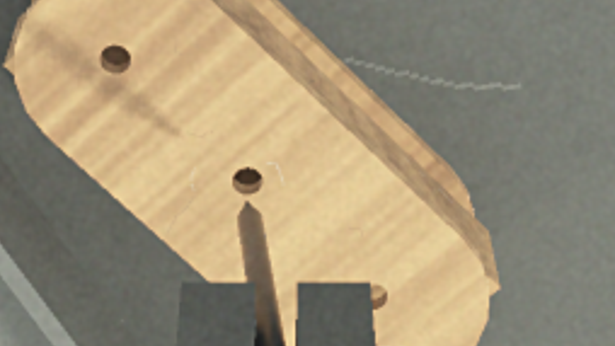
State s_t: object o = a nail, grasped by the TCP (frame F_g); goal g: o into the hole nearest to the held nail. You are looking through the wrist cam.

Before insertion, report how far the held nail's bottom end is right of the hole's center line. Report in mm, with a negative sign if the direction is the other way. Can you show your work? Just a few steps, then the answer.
Tip at [246, 202], hole at [247, 181]
Gap along the axis ≈ 5.7 mm
Pushed straight in, it lands at [247, 180]
Its miss has a component of 0.0 px right
Scale that way ≈ 8.28 px/mm
Offset = 0.0 / 8.28 = 0.0 mm
=> 0.0
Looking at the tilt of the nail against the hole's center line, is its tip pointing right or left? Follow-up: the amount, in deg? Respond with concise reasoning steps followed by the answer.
Tip at [246, 202]
30 mm back along its center line: [268, 330]
If it were straight, that would be at [242, 338]
The difference has a component of 25.4 px right
At about 9.63 px/mm, that's 25.4 / 9.63 = 2.6 mm
Its tail end leans asin(2.6 / 30) = 5° that way, so its tip points left
=> Left, 5 deg
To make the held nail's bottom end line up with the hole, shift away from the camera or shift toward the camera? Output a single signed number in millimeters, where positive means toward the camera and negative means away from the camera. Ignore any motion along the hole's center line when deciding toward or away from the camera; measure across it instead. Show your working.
Tip at [246, 202], hole at [247, 181]
Gap along the axis ≈ 5.7 mm
Pushed straight in, it lands at [247, 180]
Its miss has a component of 0.7 px toward the camera
Scale that way ≈ 7.38 px/mm
Offset = 0.7 / 7.38 = 0.1 mm
=> -0.1
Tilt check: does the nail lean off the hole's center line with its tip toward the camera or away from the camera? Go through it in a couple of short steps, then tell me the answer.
Tip at [246, 202]
30 mm back along its center line: [268, 330]
If it were straight, that would be at [242, 338]
The difference has a component of 7.9 px toward the camera
At about 8.29 px/mm, that's 7.9 / 8.29 = 1.0 mm
Its tail end leans asin(1.0 / 30) = 2° that way, so its tip points away from the camera
=> Away
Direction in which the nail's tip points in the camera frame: [-0.09, -0.35, 0.93]
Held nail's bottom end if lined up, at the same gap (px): [246, 203]
